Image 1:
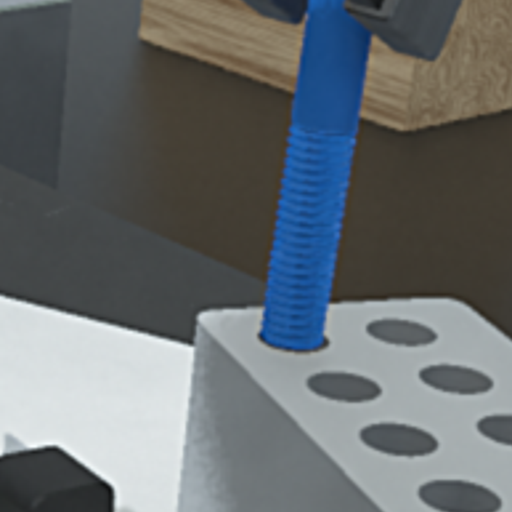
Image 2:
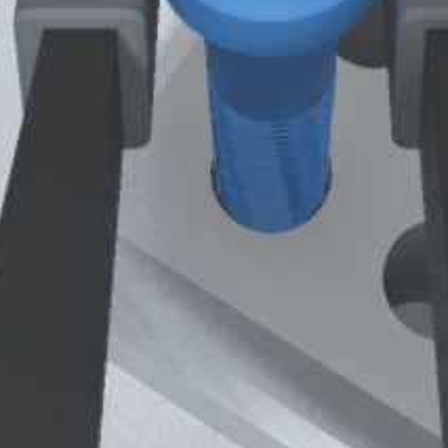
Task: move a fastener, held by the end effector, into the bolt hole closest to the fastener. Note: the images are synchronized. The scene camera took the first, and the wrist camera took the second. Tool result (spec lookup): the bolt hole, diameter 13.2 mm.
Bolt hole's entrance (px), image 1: (293, 338)
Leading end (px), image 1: (290, 338)
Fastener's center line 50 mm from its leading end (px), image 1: (332, 70)
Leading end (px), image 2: (271, 181)
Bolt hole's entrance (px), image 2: (271, 173)
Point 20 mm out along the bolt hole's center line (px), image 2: (269, 123)
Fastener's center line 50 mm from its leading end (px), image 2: (271, 23)
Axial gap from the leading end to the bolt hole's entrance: 0.3 mm
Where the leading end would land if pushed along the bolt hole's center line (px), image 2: (271, 181)
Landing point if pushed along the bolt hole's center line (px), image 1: (290, 340)

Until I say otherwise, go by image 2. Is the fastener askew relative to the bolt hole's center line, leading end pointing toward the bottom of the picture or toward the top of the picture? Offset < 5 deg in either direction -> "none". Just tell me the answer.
none

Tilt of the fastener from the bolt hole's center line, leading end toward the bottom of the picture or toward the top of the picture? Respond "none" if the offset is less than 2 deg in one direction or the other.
none

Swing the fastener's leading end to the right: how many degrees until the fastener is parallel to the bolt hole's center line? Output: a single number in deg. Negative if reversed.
1

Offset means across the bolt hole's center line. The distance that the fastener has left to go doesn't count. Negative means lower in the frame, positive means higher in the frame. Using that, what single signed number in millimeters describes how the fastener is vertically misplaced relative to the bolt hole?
-1.0 mm

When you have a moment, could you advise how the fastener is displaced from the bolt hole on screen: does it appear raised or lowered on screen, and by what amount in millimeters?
Lowered, 1.0 mm

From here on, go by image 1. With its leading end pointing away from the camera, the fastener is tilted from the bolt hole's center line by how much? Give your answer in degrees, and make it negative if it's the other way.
-1

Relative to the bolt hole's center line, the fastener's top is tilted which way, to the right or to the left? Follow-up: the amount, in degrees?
Right, 1 deg
